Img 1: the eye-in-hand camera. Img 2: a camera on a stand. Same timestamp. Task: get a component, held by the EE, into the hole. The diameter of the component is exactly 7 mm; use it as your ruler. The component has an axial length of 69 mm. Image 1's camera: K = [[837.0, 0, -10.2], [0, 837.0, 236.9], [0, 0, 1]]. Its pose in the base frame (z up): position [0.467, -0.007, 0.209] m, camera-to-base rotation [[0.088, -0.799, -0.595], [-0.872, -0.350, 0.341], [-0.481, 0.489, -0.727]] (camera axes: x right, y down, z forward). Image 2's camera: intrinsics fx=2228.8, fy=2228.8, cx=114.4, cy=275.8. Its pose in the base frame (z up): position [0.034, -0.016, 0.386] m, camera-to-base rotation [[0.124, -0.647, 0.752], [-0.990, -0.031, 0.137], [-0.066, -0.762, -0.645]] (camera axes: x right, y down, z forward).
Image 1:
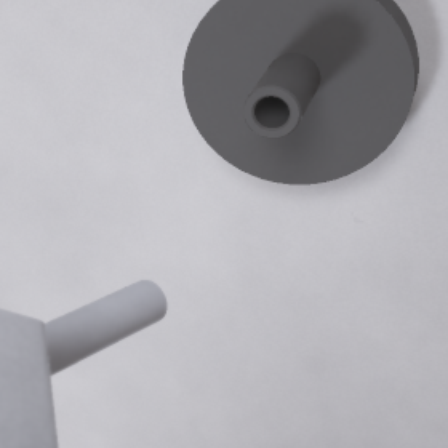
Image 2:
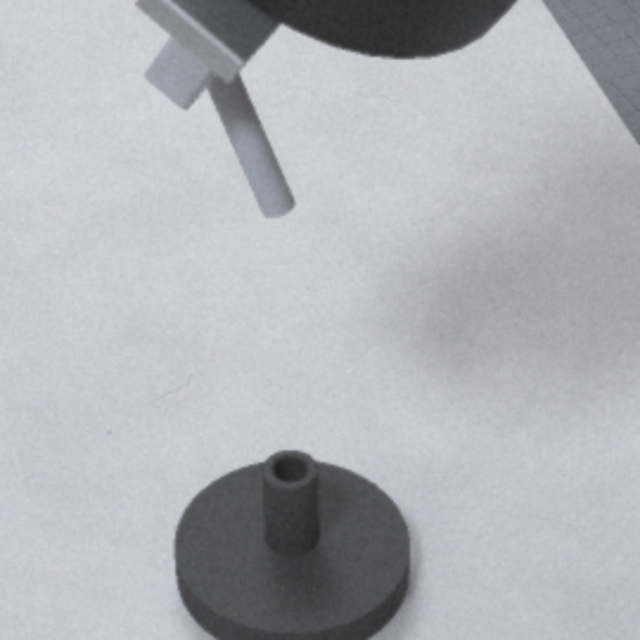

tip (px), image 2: (279, 208)

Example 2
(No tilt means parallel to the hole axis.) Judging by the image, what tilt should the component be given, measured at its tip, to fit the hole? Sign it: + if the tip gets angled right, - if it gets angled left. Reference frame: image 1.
-19°
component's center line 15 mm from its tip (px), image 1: (85, 331)
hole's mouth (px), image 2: (290, 468)

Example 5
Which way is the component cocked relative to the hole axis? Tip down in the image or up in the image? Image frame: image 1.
down

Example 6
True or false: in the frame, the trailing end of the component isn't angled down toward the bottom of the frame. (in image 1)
True
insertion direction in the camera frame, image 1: [0.48, -0.49, 0.73]
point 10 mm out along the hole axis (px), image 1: (260, 131)
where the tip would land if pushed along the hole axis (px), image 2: (285, 472)
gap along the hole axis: 75.1 mm
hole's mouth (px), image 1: (271, 113)
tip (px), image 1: (149, 300)

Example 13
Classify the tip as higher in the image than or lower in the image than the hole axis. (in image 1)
lower

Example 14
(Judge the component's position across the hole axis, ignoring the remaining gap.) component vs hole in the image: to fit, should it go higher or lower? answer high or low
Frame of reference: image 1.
high
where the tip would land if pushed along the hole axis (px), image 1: (264, 117)
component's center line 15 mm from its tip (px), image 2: (252, 146)
